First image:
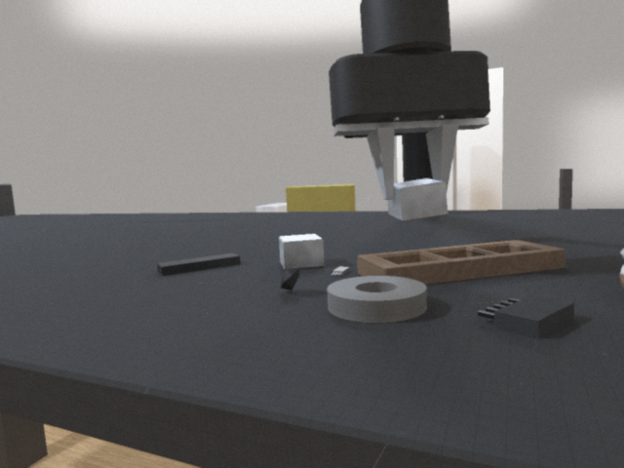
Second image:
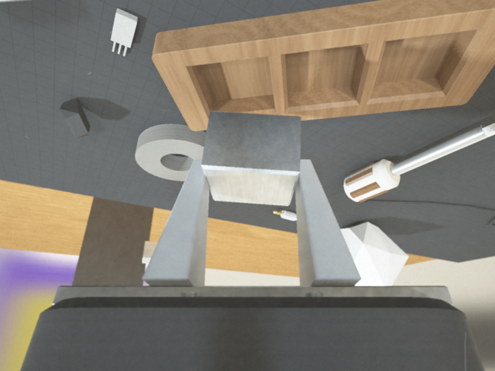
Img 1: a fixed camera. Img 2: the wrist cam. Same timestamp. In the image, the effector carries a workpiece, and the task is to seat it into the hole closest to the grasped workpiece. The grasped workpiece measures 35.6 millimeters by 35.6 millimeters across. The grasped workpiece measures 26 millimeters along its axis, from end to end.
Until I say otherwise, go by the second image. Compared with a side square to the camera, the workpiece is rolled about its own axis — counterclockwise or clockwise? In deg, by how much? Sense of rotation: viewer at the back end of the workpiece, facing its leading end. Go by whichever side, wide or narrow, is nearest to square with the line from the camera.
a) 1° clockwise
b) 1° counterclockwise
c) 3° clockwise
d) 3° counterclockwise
d

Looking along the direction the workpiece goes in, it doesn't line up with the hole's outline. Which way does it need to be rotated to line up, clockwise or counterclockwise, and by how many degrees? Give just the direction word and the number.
counterclockwise 8

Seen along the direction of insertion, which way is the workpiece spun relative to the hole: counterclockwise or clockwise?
It's spun clockwise.

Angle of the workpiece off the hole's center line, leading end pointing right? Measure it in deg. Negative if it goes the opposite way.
+5

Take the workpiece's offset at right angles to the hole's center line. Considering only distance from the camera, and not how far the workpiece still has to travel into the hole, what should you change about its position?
Move it farther from the camera

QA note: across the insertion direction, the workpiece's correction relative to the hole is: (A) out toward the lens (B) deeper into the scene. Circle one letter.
B

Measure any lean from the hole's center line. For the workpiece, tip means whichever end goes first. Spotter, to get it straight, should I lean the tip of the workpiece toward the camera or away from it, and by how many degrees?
Away from the camera, 3°

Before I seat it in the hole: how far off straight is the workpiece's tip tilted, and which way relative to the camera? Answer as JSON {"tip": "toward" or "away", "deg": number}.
{"tip": "toward", "deg": 3}
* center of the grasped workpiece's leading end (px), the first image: [417, 215]
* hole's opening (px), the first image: [409, 257]
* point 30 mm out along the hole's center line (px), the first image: [408, 219]
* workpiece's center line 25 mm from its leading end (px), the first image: [414, 183]
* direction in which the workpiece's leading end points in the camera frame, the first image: [0.13, 0.97, 0.20]
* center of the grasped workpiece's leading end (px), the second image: [255, 136]
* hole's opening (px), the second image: [236, 92]
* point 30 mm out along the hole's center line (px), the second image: [236, 141]
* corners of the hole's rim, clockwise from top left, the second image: [191, 69], [268, 59], [275, 111], [211, 118]
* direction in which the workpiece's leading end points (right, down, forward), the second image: [0.08, -0.91, 0.40]
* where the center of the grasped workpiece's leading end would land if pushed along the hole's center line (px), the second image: [254, 82]
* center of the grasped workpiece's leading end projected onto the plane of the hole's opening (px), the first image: [417, 255]
